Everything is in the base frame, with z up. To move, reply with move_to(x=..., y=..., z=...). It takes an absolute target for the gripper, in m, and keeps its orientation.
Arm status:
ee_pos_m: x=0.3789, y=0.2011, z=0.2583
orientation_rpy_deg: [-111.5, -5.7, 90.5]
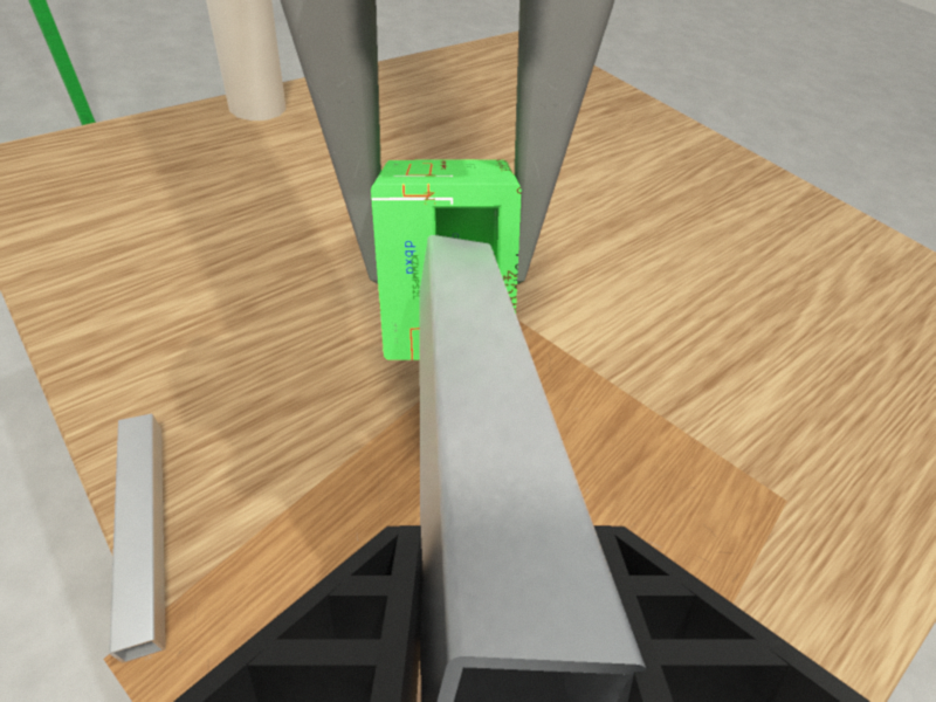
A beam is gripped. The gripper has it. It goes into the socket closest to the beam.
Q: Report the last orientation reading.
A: [-111.5, -5.7, 90.5]

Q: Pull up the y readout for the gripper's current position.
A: 0.2011 m
